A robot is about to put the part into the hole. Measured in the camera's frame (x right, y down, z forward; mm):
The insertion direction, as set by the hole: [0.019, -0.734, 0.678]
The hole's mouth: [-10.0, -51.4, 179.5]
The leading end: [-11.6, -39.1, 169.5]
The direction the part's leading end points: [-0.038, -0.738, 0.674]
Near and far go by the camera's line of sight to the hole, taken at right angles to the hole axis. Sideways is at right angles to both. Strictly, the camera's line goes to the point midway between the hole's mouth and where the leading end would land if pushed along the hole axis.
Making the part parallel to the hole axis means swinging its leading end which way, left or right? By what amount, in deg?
right, 3°
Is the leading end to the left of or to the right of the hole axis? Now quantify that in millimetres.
left, 1.1 mm
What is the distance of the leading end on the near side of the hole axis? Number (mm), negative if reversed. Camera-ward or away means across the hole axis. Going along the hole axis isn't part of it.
-1.2
